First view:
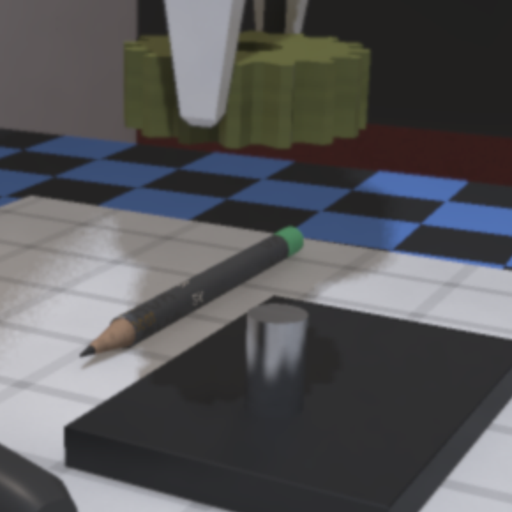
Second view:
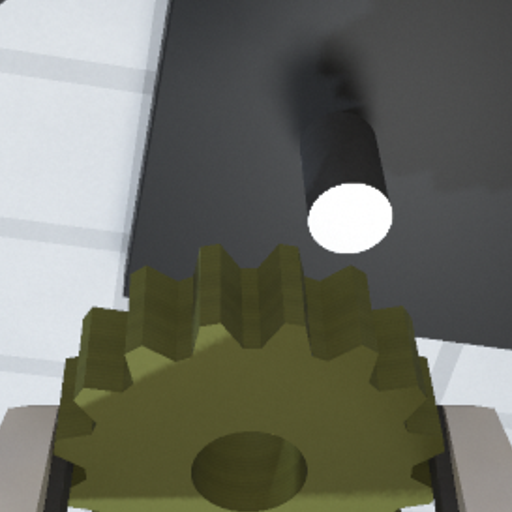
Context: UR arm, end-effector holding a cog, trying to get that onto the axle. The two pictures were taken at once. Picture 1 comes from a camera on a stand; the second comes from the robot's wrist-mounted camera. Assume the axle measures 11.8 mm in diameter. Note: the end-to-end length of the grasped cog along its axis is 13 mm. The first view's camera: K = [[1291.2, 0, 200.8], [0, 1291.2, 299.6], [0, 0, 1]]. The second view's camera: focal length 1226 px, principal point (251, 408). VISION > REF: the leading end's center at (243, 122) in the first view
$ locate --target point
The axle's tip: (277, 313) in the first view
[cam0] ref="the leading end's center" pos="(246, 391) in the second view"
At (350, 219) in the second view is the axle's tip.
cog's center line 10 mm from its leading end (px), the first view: (245, 64)
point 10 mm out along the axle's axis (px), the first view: (279, 264)
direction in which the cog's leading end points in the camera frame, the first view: [-0.02, 0.95, 0.32]
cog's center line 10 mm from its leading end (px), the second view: (248, 452)
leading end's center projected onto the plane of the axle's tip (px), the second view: (237, 198)
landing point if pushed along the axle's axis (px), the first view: (236, 338)

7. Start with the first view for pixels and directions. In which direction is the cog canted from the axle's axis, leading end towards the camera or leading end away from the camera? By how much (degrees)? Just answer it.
0 deg

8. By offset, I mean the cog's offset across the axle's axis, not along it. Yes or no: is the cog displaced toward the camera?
Yes

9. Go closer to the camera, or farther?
Farther.

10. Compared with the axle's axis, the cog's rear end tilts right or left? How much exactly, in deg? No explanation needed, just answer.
0 deg

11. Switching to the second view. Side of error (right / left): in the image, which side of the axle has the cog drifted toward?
Left

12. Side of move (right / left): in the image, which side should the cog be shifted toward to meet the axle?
Right
